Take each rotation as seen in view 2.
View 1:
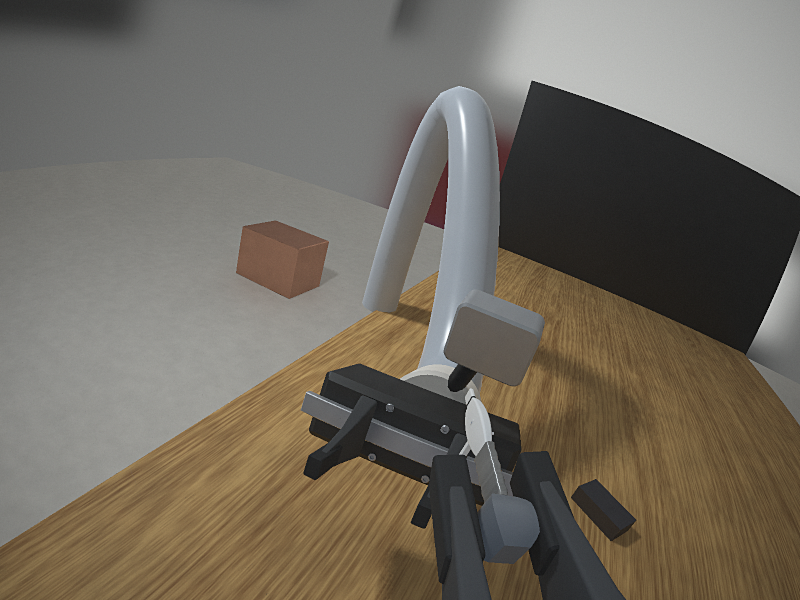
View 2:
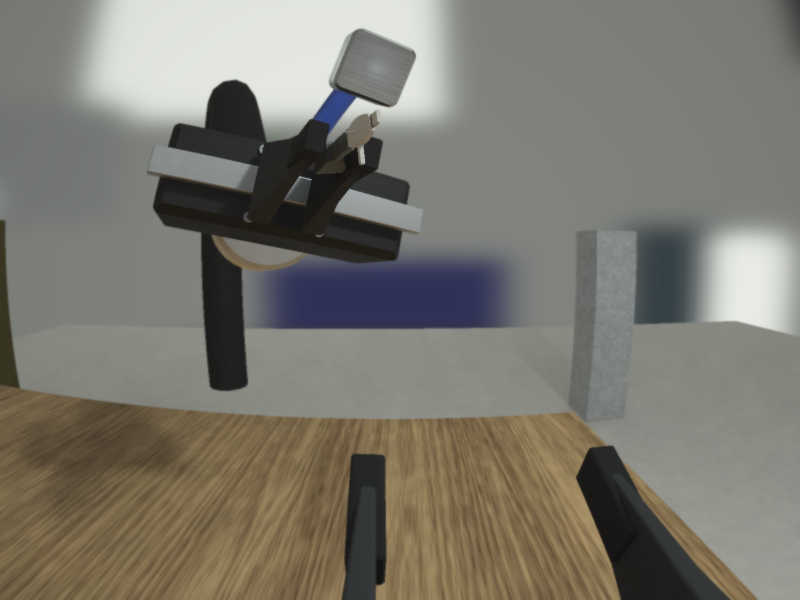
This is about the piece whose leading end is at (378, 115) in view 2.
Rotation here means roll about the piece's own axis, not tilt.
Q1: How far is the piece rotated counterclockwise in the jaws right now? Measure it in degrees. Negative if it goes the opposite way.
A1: 17.3
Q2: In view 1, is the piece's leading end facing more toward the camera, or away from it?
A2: away
